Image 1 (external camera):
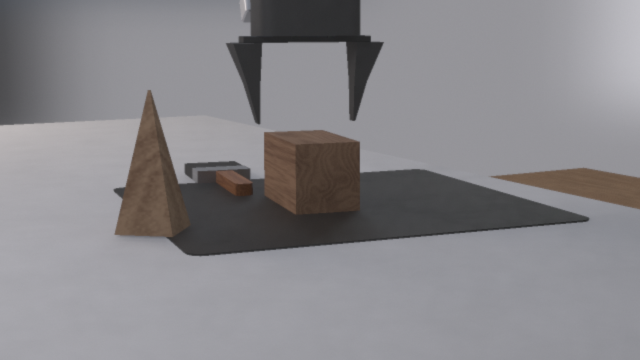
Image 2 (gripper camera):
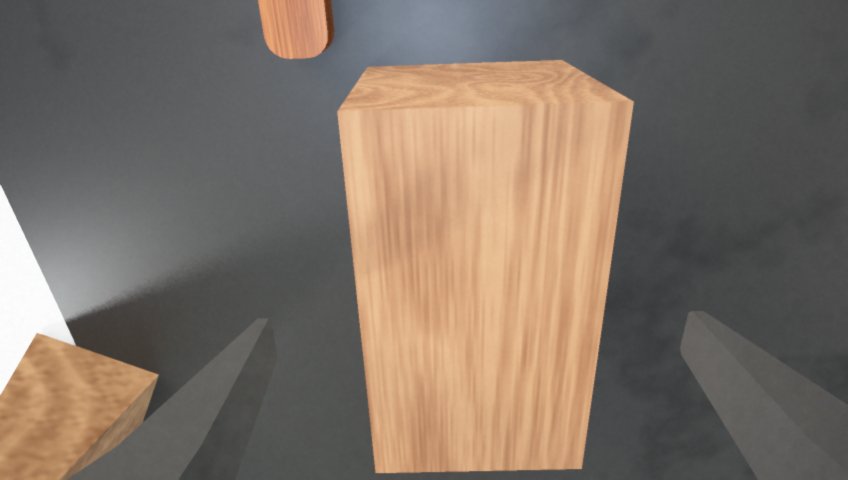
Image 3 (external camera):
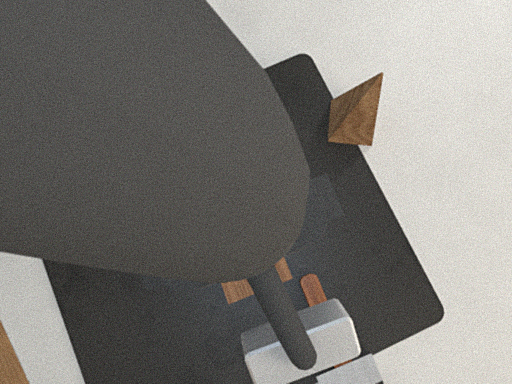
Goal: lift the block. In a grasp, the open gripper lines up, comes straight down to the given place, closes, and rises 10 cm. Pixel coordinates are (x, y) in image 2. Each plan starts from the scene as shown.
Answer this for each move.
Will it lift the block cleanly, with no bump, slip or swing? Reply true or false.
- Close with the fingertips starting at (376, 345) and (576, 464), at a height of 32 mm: false
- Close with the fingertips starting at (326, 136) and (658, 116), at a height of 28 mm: true
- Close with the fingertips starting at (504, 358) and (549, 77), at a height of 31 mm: false
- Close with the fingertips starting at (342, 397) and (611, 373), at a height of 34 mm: true
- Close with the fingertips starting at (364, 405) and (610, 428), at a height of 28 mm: false
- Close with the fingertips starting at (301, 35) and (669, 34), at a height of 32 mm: false
